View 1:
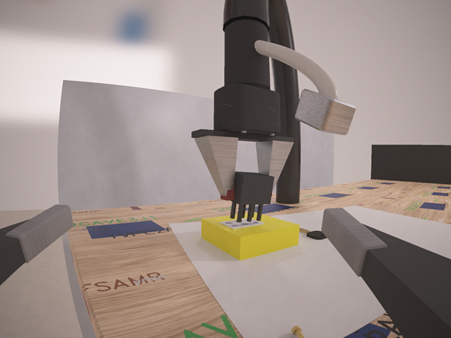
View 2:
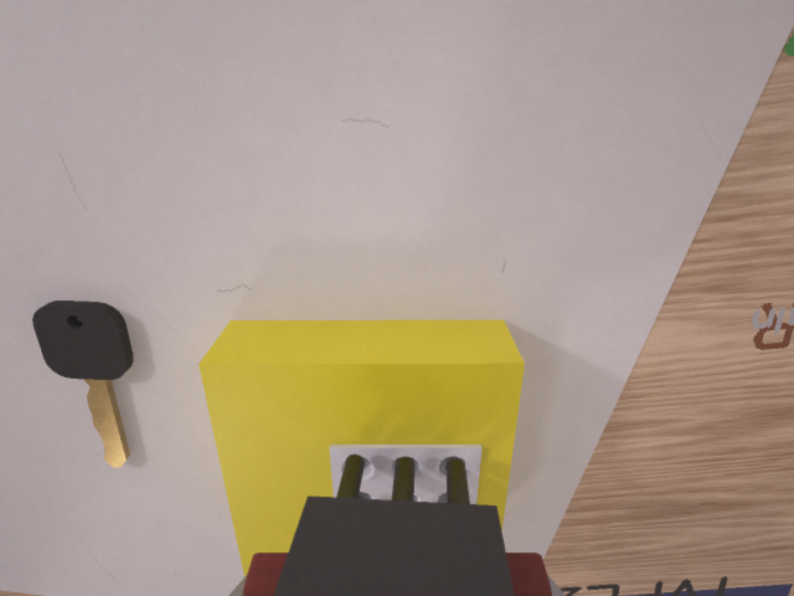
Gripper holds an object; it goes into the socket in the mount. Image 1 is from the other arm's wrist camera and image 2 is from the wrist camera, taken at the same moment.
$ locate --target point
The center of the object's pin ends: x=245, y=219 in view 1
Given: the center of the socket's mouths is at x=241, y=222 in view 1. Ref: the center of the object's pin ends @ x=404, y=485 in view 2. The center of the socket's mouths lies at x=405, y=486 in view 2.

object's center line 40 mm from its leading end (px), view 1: x=251, y=180
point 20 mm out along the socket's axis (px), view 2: x=407, y=559
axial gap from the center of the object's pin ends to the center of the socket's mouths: 5 mm
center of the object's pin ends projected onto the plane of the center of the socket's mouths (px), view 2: x=404, y=470
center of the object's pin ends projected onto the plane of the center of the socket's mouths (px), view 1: x=245, y=223
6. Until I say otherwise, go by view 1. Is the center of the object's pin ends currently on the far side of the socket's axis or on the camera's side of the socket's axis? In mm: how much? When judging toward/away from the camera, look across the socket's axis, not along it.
camera's side, 4 mm
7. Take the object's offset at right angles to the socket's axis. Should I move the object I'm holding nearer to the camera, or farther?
I should move it farther.
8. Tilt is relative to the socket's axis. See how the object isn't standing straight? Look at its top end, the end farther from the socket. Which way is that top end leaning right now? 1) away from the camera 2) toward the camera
2
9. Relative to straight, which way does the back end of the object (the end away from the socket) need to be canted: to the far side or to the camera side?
Far side
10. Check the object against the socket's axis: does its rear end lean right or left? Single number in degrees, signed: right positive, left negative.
6
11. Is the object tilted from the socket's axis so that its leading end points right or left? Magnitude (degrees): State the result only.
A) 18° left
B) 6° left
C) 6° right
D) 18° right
B
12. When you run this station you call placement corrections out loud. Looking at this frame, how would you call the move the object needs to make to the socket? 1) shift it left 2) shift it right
1
